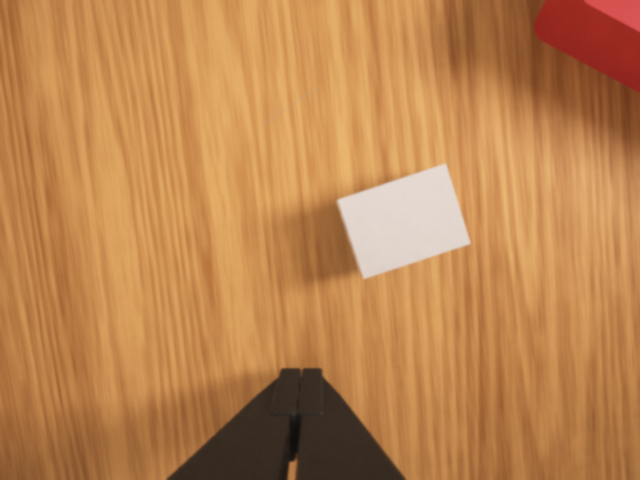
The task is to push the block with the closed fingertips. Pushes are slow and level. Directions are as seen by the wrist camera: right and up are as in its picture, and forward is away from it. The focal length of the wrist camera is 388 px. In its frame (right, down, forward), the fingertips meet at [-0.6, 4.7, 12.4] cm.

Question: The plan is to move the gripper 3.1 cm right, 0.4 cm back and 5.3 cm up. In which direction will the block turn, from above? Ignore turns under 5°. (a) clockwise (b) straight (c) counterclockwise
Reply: a

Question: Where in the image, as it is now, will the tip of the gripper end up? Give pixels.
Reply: [400, 220]

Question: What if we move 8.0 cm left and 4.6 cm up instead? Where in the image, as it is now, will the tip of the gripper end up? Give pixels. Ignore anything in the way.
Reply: [52, 244]

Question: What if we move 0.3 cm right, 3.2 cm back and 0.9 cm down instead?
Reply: [307, 475]
